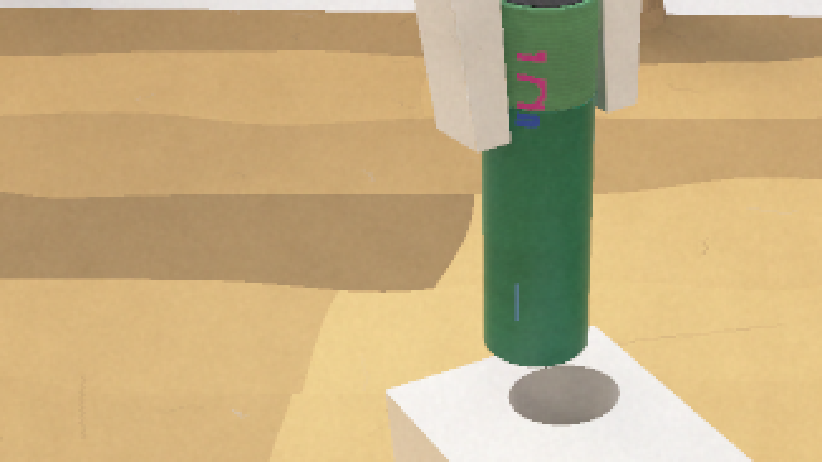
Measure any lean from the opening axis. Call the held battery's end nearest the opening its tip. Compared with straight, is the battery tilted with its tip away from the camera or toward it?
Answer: It's tilted with its tip away from the camera.
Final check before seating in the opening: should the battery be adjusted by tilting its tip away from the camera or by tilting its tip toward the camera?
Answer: It should be adjusted by tilting its tip 2° toward the camera.
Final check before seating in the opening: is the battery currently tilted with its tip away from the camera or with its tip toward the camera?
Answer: It is tilted with its tip 2° away from the camera.
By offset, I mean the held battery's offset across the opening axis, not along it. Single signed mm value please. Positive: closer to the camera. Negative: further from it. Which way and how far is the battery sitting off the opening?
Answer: -5.0
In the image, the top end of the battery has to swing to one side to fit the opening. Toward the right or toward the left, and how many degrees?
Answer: Toward the left, 4°
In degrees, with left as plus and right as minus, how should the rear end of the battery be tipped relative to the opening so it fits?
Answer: +4°
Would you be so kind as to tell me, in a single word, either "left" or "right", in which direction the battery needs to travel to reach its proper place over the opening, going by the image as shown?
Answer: right
